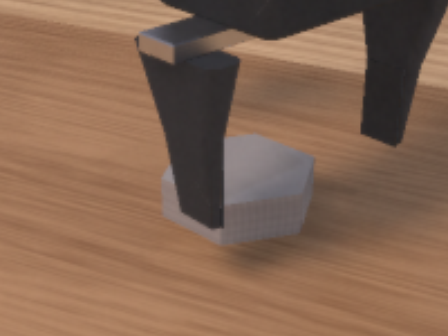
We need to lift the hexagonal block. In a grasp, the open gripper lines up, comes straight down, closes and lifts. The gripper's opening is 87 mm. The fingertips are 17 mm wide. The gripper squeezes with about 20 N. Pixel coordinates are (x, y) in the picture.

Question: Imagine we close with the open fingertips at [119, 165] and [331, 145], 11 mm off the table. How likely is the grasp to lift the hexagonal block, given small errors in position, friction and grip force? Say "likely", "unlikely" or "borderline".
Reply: borderline
